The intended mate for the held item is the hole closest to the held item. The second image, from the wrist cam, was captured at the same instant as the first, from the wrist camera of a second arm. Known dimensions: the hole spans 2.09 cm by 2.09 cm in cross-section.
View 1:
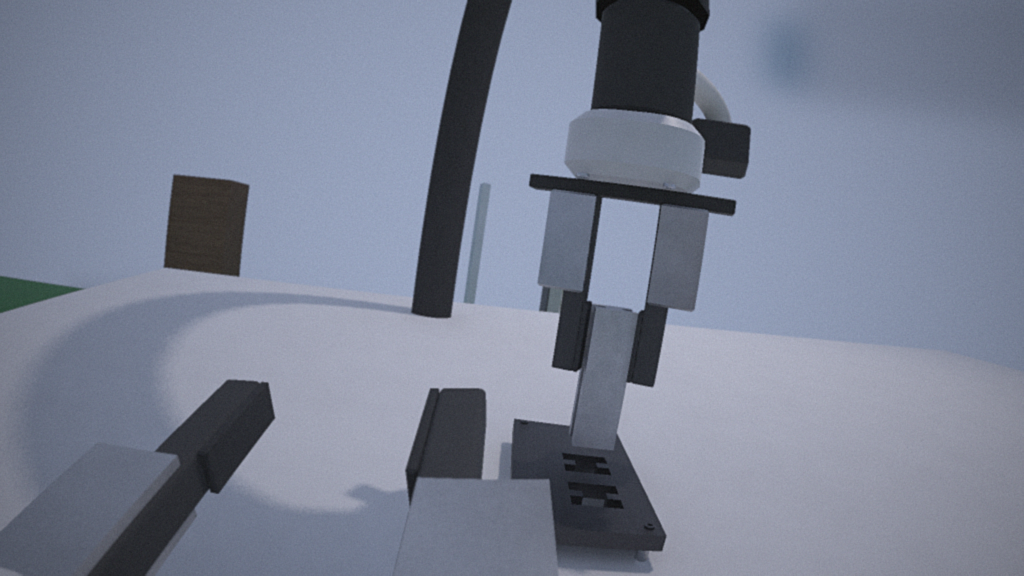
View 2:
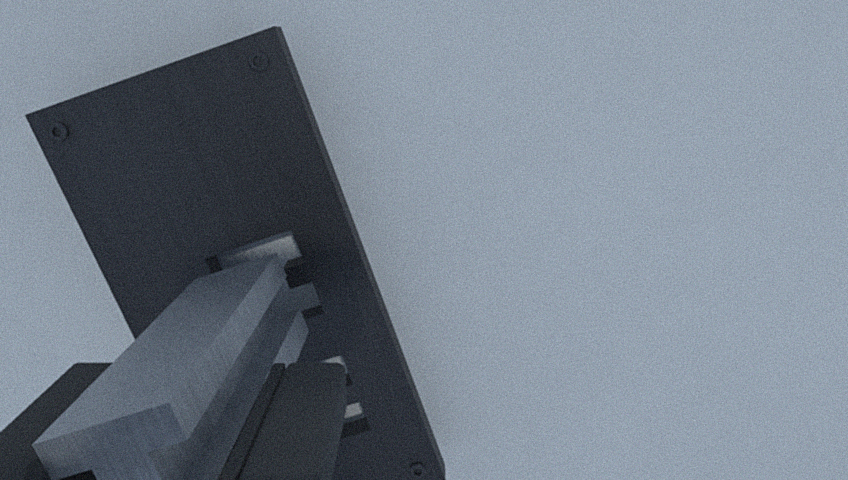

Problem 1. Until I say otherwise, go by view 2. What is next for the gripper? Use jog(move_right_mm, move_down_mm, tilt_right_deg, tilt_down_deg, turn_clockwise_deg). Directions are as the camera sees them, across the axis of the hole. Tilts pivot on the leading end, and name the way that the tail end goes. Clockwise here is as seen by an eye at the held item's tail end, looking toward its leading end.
jog(0.0, 0.0, 0, 0, 0)
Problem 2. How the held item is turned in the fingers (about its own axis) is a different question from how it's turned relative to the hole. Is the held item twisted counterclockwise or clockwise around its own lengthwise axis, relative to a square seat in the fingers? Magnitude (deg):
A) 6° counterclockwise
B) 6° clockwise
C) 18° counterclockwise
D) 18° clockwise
C
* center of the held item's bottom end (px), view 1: [590, 440]
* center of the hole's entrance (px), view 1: [586, 463]
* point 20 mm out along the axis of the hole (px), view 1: [593, 423]
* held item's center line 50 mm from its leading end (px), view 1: [609, 332]
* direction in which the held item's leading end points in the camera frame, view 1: [-0.14, 0.99, 0.08]
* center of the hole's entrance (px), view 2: [265, 286]
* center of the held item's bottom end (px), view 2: [252, 305]
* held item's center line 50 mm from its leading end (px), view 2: [164, 437]
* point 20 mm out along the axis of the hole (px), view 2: [242, 321]
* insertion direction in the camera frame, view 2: [0.00, -0.28, 0.96]
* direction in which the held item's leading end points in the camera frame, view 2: [0.00, -0.27, 0.96]
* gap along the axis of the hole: 11.5 mm
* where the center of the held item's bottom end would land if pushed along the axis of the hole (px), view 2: [265, 286]
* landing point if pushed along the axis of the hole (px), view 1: [585, 463]
